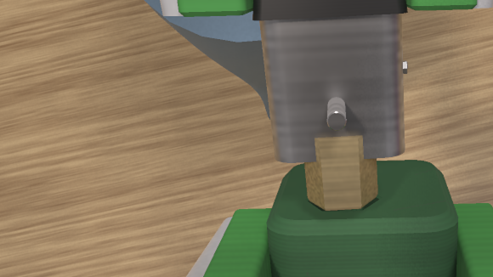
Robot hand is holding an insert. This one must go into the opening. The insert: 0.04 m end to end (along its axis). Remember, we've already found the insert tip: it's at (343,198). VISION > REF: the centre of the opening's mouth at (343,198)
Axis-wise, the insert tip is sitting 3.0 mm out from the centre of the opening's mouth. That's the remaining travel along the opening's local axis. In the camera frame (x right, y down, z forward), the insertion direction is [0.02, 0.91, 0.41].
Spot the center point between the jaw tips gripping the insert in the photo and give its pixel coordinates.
(330,9)
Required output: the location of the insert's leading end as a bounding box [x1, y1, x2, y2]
[311, 188, 374, 210]
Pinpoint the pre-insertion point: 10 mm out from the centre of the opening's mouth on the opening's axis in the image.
(340,131)
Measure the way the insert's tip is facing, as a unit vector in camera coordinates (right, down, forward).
[0.04, 0.91, 0.42]
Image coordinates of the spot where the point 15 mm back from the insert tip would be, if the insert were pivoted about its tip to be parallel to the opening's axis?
(337,83)
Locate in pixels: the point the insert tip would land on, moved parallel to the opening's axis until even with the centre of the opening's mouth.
(343,220)
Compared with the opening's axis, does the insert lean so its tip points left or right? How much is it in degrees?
1 deg right
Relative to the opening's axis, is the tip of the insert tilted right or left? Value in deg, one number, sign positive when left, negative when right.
-1
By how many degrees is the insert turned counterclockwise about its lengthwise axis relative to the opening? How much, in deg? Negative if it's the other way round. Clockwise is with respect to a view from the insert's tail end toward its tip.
2
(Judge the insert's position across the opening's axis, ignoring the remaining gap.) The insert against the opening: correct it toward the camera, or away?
away
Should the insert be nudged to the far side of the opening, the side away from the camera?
Yes
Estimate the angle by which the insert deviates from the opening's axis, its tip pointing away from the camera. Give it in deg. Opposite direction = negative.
1
